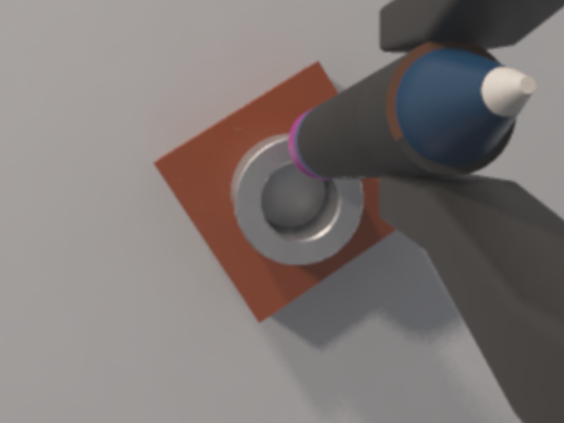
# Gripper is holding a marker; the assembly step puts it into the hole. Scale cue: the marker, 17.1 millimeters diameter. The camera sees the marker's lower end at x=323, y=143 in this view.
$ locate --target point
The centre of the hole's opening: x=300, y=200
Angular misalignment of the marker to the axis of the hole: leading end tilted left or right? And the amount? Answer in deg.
left, 1°
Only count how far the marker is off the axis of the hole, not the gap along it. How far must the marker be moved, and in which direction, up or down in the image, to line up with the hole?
14.0 mm down
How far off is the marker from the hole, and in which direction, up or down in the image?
14.0 mm up
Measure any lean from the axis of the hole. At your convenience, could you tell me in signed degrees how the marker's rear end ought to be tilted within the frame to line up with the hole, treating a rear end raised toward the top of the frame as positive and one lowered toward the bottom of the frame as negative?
-5°
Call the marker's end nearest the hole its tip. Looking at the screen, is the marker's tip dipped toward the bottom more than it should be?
Yes
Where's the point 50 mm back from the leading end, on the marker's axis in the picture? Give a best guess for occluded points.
x=372, y=129
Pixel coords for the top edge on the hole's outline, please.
x=300, y=162
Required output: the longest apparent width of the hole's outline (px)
79 px
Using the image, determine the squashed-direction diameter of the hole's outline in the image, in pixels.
76 px
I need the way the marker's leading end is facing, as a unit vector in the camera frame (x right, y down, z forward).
[-0.24, 0.09, 0.97]
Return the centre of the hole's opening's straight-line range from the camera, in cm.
19.1 cm
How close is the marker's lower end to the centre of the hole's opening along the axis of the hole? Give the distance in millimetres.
Can't tell exactly from nearly end-on: roughly 0 to 17 mm. A side view would help.
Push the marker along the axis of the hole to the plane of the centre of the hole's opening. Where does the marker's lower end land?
x=320, y=143
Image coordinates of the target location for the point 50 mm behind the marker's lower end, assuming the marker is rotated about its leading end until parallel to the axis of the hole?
x=366, y=154
